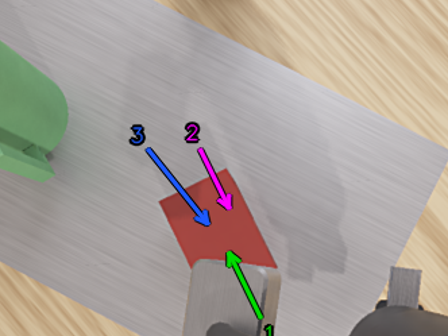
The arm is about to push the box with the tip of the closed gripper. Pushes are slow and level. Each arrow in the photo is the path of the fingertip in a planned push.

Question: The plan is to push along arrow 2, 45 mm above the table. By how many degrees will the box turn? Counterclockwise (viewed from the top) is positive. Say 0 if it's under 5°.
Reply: -24
